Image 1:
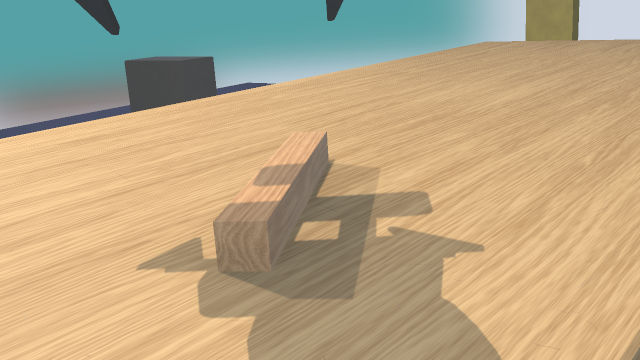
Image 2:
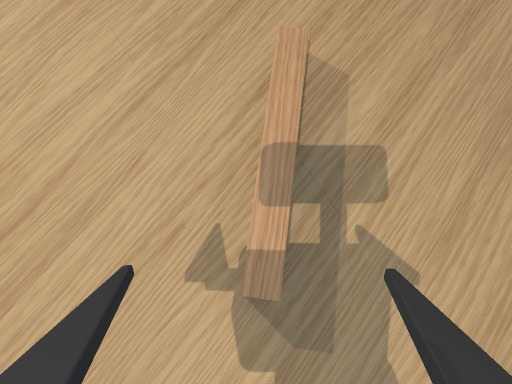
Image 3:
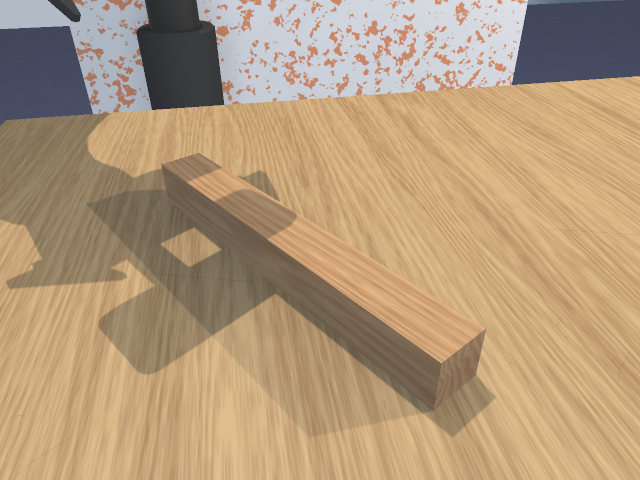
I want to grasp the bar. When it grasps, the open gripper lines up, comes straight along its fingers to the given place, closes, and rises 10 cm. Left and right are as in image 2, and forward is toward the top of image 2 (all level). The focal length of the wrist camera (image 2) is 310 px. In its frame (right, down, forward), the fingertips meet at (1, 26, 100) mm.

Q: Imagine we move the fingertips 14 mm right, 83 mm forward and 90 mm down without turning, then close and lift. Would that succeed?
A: Yes
